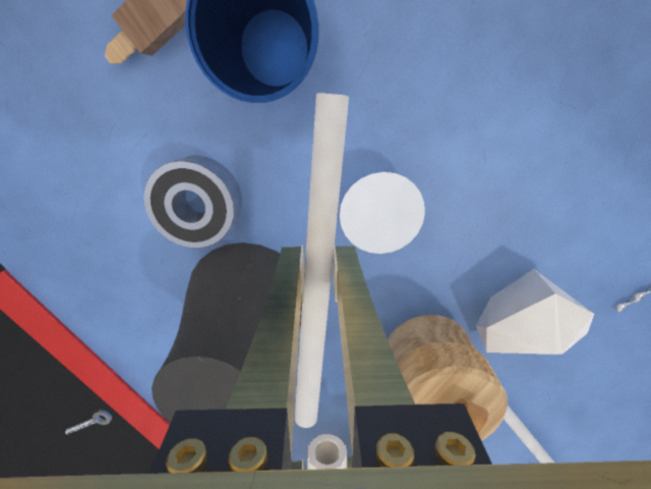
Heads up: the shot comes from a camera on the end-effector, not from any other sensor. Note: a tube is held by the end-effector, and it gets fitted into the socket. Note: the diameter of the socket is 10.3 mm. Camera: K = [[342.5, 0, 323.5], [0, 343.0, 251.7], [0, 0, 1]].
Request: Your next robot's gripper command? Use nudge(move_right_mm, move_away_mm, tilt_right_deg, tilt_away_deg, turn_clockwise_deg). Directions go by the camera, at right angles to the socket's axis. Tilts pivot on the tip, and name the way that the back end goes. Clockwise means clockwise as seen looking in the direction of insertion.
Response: nudge(8.2, -1.8, -5, -4, 0)

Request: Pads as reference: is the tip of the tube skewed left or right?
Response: Left

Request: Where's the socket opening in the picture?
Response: (326, 451)

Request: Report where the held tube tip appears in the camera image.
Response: (305, 418)

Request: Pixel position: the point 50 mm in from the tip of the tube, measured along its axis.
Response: (315, 308)

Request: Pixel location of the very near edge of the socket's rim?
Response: (327, 463)

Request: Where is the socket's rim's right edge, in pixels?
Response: (339, 451)

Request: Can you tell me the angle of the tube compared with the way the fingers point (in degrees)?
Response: 94°

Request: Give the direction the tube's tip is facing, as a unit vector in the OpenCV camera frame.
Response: [-0.08, 0.93, 0.37]

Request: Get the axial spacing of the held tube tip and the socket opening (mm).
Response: 18.2 mm

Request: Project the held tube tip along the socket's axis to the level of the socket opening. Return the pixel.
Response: (307, 448)

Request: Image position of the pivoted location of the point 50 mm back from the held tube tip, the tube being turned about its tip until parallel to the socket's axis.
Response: (301, 313)

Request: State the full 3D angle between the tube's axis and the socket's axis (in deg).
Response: 7°
